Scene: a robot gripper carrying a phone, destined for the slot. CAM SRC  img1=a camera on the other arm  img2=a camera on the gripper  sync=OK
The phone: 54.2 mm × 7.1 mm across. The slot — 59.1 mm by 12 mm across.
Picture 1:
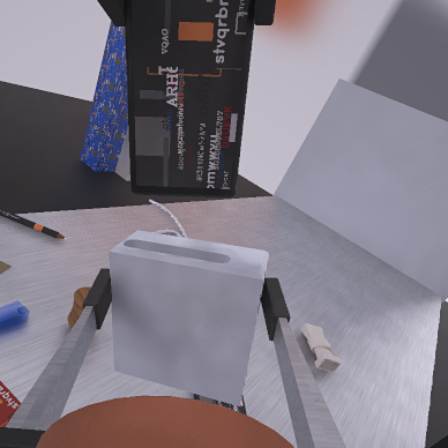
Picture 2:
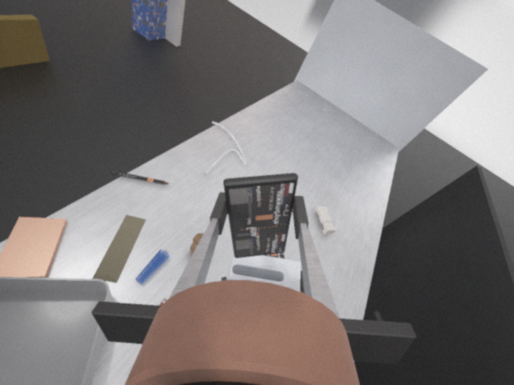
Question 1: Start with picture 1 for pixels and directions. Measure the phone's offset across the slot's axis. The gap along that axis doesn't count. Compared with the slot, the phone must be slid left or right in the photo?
Left
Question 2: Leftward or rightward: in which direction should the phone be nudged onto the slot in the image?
Leftward
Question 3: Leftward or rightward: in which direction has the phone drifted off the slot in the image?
Rightward
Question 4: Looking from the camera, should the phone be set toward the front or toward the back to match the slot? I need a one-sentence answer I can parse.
It should be set toward the front.
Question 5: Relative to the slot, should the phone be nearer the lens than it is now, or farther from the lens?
Nearer
